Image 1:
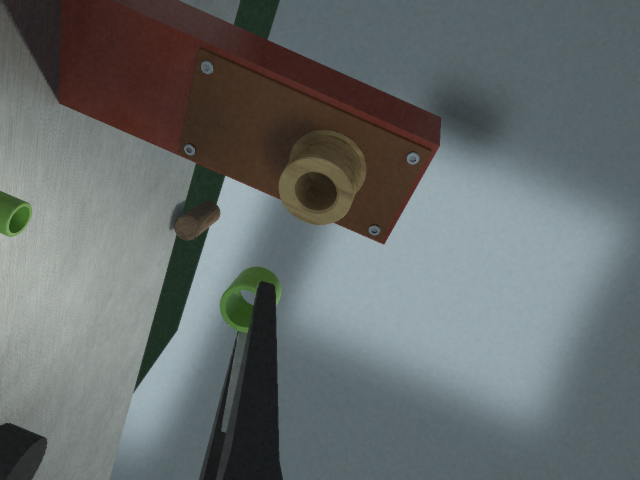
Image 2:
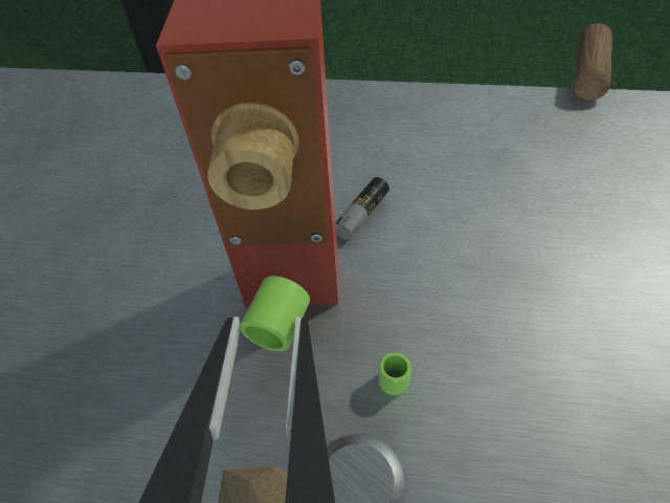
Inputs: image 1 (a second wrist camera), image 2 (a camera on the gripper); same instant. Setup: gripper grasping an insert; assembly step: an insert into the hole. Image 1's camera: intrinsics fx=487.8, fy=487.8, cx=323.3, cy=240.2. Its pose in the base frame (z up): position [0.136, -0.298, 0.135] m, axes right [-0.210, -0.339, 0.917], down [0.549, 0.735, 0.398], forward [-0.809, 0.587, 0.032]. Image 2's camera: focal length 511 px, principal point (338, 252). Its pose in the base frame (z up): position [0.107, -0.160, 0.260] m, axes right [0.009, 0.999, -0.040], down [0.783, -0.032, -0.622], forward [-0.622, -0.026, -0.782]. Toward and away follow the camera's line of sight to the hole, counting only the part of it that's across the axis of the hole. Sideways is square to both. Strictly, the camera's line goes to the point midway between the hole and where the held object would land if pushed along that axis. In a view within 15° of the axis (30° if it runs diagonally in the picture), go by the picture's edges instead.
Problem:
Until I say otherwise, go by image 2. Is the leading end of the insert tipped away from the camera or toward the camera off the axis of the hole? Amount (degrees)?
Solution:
Toward, 6 degrees
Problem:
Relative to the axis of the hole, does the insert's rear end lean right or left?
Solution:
Left
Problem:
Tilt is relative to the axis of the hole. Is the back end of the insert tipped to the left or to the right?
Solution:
left
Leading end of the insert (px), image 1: (257, 289)
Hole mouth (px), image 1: (315, 192)
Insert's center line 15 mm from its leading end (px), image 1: (246, 306)
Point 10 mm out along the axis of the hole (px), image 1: (309, 205)
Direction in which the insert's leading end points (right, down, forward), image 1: [0.10, -0.25, 0.96]
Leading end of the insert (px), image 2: (286, 291)
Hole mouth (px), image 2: (249, 181)
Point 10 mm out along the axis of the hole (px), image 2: (246, 201)
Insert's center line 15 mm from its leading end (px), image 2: (266, 331)
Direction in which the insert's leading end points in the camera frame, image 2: [0.33, -0.76, 0.56]
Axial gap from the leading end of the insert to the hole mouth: 46.6 mm
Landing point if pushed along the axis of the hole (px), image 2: (293, 188)
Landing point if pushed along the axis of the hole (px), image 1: (293, 218)
